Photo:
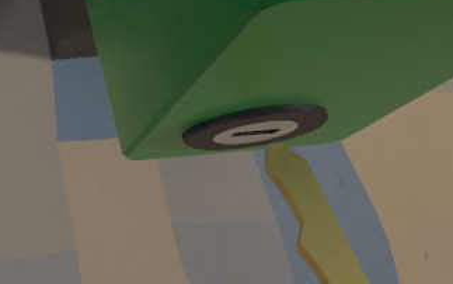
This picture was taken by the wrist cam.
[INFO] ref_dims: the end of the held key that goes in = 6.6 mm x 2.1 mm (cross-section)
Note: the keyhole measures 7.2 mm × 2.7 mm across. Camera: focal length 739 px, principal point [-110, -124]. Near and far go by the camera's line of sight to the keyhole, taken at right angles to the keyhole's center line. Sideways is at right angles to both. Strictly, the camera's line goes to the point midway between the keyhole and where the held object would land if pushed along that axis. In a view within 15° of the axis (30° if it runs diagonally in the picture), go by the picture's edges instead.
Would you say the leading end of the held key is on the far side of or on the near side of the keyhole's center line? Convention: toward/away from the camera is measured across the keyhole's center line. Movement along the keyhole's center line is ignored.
near side

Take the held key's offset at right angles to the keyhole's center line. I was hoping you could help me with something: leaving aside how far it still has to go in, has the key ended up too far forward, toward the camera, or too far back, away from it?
forward

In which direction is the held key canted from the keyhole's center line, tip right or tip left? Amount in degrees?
left, 6 deg

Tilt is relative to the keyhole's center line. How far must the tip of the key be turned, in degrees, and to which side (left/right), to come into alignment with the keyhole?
6 degrees, right

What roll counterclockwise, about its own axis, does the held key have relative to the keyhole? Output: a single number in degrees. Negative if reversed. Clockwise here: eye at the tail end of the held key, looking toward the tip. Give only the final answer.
0

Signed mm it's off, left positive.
-2 mm

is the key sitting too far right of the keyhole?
yes

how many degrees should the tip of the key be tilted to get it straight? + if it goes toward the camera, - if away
+16°

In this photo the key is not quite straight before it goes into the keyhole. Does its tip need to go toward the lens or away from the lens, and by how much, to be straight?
Toward the lens, 16°

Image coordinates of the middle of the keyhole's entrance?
[255, 132]

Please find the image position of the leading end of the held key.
[273, 146]

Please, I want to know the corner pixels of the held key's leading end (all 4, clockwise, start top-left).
[268, 143], [282, 142], [278, 150], [265, 150]

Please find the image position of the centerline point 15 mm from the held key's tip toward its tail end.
[321, 247]

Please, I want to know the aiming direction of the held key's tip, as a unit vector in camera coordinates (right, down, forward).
[-0.03, -0.63, 0.77]

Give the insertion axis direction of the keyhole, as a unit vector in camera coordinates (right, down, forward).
[-0.07, -0.83, 0.56]

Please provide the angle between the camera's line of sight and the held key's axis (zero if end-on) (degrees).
64 deg

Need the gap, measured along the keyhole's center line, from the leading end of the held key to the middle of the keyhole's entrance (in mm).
3 mm

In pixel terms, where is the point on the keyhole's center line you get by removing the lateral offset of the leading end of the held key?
[261, 151]

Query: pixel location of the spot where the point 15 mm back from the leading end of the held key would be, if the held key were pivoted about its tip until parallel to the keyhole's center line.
[312, 256]

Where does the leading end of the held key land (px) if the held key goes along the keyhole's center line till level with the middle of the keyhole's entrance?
[266, 127]
